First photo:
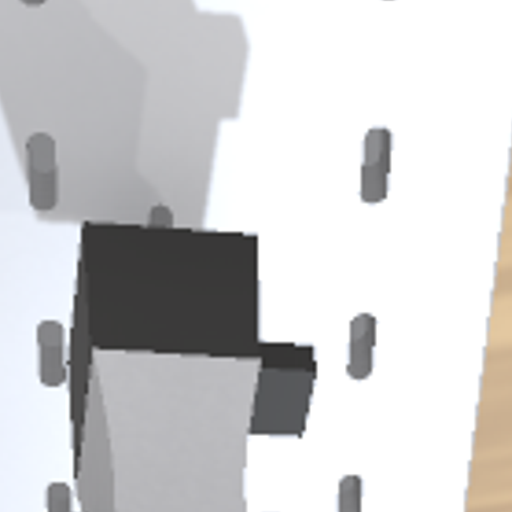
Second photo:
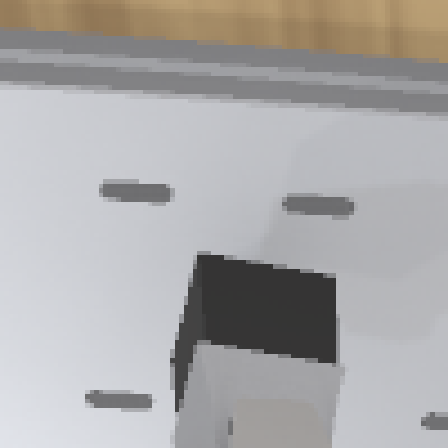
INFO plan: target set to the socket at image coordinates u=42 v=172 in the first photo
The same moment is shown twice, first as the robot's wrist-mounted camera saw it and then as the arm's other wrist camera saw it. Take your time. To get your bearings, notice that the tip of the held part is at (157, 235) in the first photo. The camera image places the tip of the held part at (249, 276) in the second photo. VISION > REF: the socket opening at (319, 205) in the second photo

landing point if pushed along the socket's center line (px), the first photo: (157, 234)
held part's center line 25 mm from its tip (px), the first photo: (167, 457)

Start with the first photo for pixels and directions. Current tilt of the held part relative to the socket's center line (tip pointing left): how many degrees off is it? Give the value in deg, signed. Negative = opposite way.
0

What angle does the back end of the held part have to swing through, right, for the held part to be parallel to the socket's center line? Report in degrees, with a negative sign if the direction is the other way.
0

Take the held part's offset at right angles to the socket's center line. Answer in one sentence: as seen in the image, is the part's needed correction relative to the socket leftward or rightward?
Its needed correction is leftward.

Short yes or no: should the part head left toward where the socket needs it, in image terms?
Yes

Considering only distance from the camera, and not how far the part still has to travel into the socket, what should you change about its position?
Move it closer to the camera

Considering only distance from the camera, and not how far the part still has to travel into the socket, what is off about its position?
It is too far from the camera
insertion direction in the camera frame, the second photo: [0.04, -0.54, 0.84]
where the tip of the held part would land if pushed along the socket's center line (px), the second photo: (248, 275)
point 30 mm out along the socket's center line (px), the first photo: (34, 443)

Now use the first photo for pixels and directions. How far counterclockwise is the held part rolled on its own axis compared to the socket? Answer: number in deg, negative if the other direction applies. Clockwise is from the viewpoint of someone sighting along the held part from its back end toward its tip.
-7
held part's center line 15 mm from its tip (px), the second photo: (254, 360)

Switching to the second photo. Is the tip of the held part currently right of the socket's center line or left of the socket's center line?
left

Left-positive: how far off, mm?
8 mm
